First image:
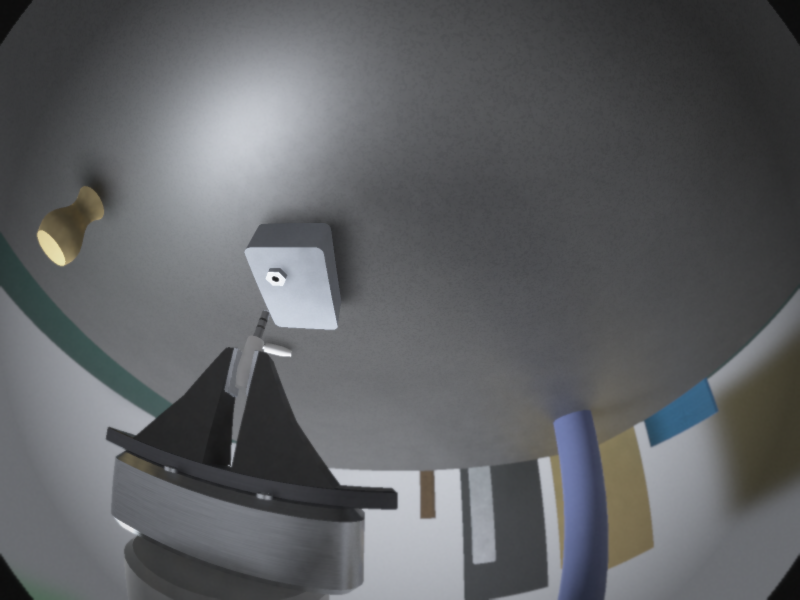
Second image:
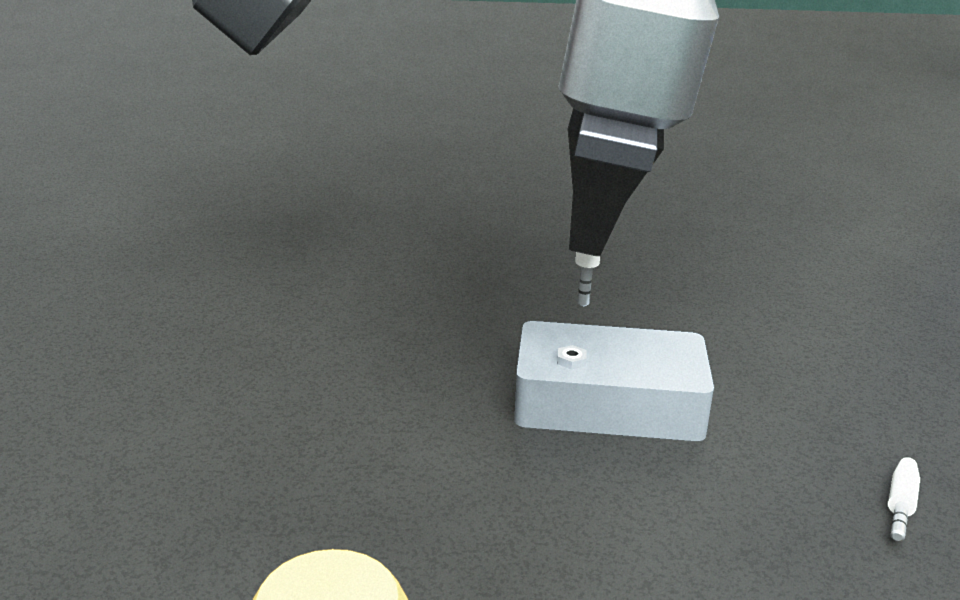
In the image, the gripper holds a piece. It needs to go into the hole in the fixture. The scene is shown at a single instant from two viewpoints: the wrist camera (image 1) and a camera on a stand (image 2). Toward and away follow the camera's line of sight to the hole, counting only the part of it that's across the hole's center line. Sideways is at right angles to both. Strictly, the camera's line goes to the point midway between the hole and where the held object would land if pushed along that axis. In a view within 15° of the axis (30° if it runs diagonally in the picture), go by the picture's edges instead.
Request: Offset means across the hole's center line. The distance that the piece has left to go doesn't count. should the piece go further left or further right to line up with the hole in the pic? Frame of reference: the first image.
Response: further left
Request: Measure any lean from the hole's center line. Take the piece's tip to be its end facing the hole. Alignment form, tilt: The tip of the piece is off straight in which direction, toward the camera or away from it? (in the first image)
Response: The tip is off straight by 2° toward the camera.
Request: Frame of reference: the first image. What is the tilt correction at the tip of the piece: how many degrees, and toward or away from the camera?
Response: 2° away from the camera
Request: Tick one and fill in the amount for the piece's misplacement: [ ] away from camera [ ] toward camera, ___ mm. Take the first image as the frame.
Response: Away from camera, 2 mm
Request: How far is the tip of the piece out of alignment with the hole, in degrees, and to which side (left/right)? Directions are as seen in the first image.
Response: 2 degrees, right
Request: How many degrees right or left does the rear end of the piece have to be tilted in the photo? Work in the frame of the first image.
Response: 2° right.
